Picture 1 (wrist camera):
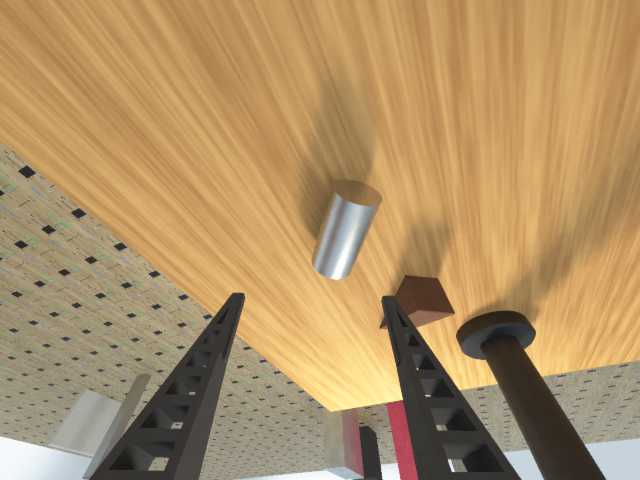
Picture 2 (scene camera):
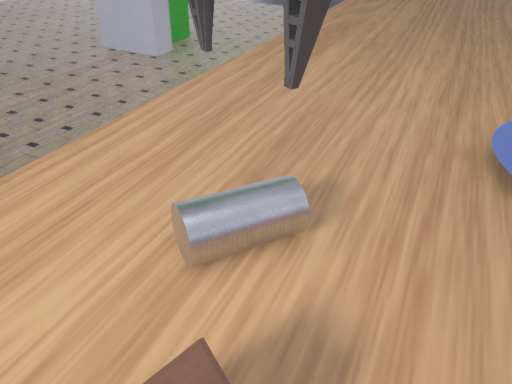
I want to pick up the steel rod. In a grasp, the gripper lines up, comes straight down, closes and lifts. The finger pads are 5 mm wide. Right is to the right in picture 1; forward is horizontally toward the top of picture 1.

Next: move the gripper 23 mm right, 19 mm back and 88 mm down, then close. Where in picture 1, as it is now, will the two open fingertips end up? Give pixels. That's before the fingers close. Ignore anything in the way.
(300, 228) and (386, 230)

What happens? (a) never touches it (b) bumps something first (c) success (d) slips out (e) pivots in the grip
c

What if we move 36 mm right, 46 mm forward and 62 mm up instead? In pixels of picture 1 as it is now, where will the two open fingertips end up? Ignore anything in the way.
(303, 377) and (610, 381)

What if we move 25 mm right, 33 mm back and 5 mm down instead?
(296, 323) and (412, 325)
